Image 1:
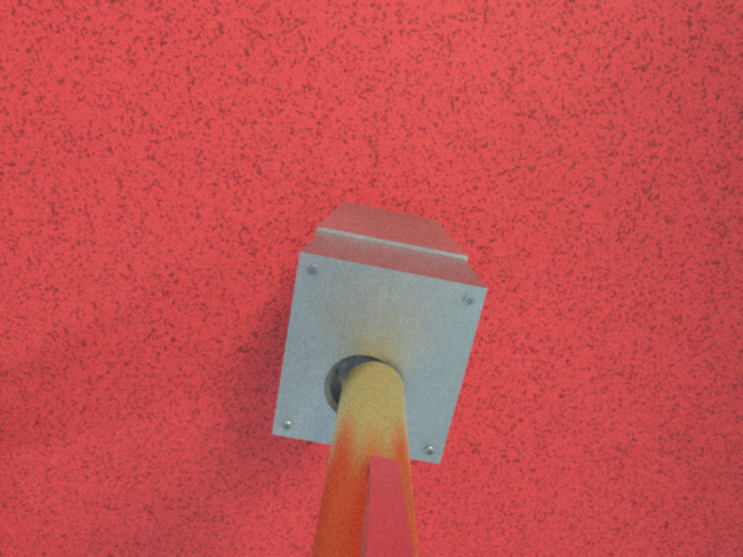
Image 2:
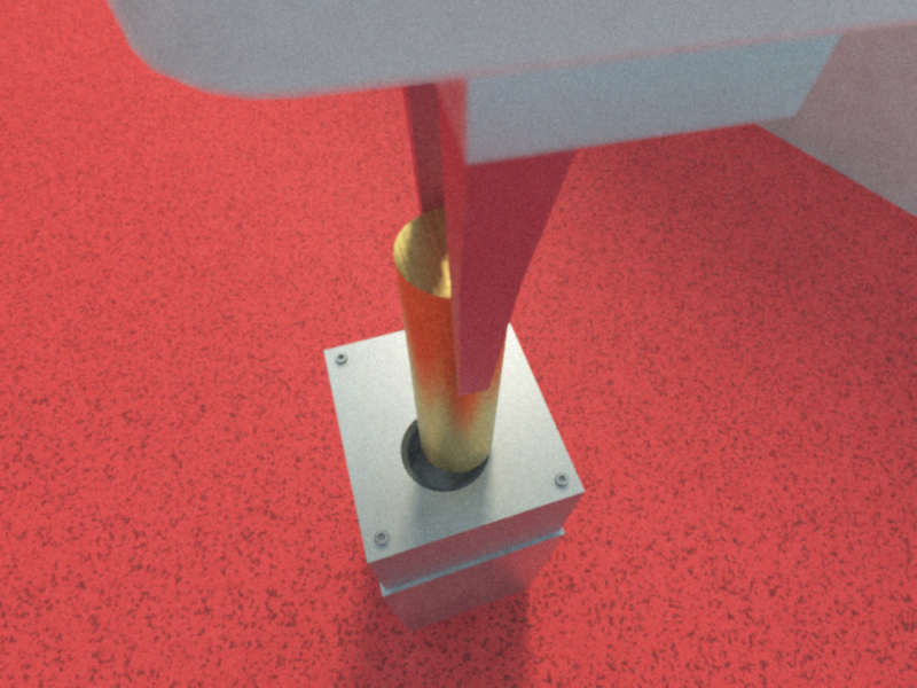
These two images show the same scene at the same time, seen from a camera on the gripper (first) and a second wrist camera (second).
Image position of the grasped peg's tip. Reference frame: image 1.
(372, 389)
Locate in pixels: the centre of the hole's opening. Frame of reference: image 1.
(361, 389)
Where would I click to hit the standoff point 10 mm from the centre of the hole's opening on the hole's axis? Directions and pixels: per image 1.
(359, 403)
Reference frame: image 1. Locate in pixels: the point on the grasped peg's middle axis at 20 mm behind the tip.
(371, 420)
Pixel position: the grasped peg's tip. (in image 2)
(456, 437)
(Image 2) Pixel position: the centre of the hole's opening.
(445, 448)
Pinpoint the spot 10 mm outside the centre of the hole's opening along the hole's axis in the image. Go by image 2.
(444, 435)
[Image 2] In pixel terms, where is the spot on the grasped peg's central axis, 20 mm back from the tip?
(456, 409)
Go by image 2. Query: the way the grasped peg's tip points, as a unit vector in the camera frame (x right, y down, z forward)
[-0.02, 0.56, 0.83]
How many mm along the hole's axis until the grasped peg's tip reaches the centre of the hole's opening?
2 mm
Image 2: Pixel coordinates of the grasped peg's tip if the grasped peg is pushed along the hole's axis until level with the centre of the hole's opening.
(456, 439)
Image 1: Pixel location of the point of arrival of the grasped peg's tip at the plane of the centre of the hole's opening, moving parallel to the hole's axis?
(373, 387)
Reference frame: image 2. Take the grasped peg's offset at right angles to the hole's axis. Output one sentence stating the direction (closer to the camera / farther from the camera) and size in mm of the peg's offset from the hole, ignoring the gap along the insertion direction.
The peg is 3 mm farther from the camera.
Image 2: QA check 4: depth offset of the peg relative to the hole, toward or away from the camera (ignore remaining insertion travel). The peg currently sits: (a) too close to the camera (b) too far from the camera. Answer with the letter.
b
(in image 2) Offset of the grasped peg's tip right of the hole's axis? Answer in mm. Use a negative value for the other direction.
4
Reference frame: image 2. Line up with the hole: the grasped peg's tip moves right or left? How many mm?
4 mm left
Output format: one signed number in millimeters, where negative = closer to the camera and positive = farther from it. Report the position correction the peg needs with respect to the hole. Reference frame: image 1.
1
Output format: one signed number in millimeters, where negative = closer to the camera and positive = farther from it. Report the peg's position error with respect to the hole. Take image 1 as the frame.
-1
